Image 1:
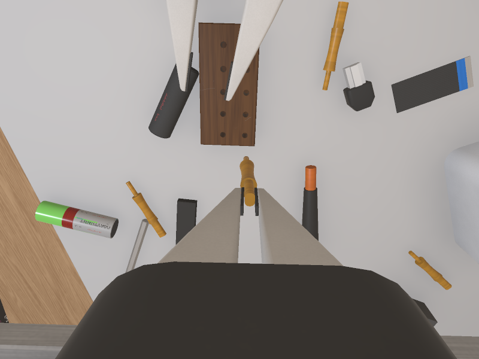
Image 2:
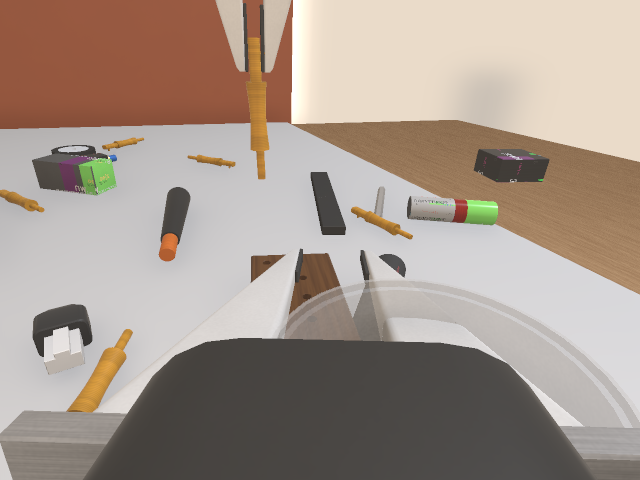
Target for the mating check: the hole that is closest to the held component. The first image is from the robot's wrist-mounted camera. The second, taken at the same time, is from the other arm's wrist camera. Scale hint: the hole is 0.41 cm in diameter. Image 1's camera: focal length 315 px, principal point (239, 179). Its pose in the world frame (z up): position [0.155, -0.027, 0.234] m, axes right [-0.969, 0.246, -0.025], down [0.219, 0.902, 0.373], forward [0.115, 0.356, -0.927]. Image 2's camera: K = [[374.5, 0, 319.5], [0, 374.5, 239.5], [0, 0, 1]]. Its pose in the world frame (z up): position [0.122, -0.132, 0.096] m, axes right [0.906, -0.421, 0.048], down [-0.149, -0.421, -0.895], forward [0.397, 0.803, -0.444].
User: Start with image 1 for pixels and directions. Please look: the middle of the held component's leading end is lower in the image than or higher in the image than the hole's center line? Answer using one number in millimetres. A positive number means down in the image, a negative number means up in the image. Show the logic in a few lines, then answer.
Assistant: Tip at (246, 158), hole at (244, 135)
Gap along the axis ≈ 43.0 mm
Pushed straight in, it lands at (246, 141)
Its miss has a component of 5.6 px down in the image
Scale that way ≈ 1.28 px/mm
Offset = 5.6 / 1.28 = 4.4 mm
So: +4.4
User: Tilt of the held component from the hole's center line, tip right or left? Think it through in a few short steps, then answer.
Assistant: Tip at (246, 158)
50 mm back along its center line: (249, 192)
If it were straight, that would be at (245, 190)
The difference has a component of 3.7 px right
At about 2.04 px/mm, that's 3.7 / 2.04 = 1.8 mm
Its tail end leans asin(1.8 / 50) = 2° that way, so its tip points left
So: left
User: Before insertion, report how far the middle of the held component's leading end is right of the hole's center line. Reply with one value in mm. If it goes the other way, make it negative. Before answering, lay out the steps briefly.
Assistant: Tip at (246, 158), hole at (244, 135)
Gap along the axis ≈ 43.0 mm
Pushed straight in, it lands at (246, 141)
Its miss has a component of 1.7 px right
Scale that way ≈ 1.31 px/mm
Offset = 1.7 / 1.31 = 1.3 mm
So: +1.3
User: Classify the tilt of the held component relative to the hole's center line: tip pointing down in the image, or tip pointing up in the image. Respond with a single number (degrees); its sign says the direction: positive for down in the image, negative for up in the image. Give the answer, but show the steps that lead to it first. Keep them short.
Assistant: Tip at (246, 158)
50 mm back along its center line: (249, 192)
If it were straight, that would be at (245, 190)
The difference has a component of 1.8 px down in the image
At about 1.86 px/mm, that's 1.8 / 1.86 = 1.0 mm
Its tail end leans asin(1.0 / 50) = 1° that way, so its tip points up in the image
So: -1
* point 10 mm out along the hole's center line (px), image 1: (244, 138)
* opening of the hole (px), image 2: (266, 262)
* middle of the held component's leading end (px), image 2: (261, 178)
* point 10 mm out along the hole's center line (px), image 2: (266, 245)
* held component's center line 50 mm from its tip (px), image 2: (254, 60)
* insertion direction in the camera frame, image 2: [-0.05, 0.89, 0.44]
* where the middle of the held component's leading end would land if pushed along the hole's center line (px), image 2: (263, 258)
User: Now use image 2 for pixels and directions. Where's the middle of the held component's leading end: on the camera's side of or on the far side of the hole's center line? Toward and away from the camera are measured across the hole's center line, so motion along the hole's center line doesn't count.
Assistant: far side
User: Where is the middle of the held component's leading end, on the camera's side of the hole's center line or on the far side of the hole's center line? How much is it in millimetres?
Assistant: far side, 4.3 mm
